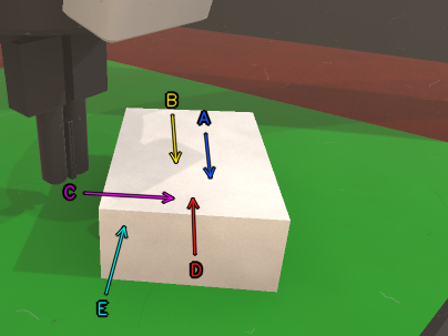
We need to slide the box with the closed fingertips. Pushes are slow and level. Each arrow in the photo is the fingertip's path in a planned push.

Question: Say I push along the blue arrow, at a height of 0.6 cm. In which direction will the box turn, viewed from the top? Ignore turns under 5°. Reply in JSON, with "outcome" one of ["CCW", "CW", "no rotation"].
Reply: {"outcome": "CW"}

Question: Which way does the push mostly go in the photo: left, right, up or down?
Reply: down
